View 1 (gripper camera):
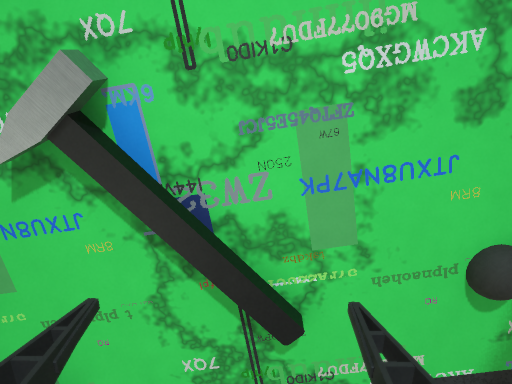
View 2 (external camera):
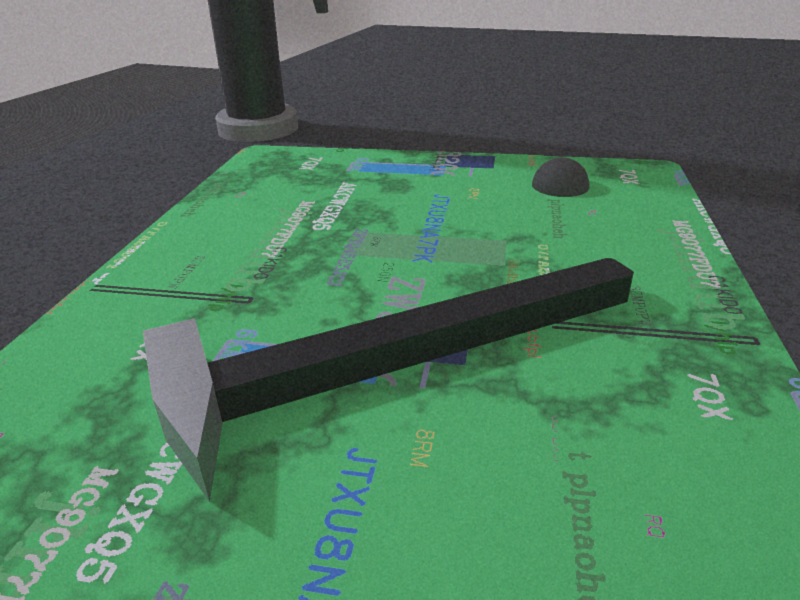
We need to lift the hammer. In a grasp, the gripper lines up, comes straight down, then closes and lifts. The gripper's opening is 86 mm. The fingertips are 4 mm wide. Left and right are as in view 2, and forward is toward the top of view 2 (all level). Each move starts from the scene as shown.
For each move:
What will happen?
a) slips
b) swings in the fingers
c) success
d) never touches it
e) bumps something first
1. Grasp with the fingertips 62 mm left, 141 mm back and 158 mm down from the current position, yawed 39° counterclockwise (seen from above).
e
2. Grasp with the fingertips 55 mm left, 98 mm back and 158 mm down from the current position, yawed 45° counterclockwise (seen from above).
c
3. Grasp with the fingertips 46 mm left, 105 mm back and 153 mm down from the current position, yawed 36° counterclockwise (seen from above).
c
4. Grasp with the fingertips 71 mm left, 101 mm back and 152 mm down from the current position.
e
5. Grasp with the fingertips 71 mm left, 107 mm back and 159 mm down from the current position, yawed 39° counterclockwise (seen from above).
c
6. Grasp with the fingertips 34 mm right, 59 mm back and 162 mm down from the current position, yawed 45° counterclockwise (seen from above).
b
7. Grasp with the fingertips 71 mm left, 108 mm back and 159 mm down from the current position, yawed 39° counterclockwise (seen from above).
c
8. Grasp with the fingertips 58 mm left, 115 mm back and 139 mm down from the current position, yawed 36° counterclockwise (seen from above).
d
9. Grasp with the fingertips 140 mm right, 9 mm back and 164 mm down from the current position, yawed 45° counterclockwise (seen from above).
b
